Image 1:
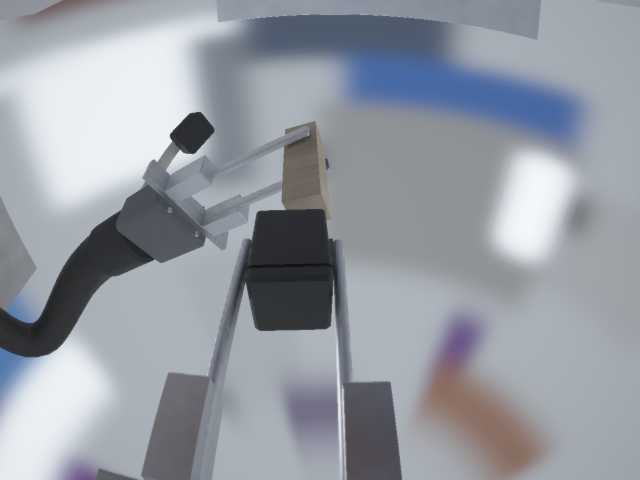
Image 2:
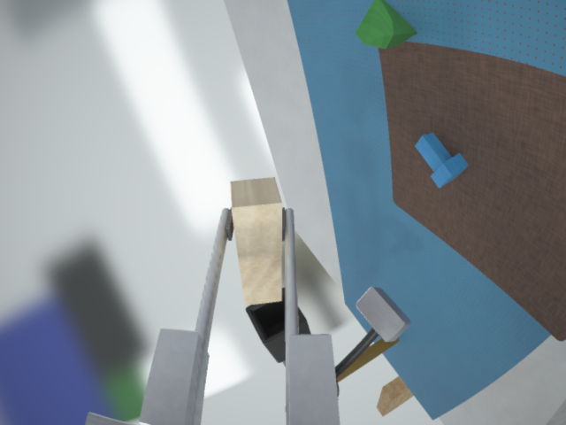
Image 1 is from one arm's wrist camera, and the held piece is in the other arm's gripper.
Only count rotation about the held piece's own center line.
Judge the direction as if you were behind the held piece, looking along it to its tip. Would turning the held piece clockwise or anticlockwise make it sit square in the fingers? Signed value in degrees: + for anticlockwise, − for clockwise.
-9.7
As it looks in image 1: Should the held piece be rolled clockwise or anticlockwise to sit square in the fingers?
anticlockwise
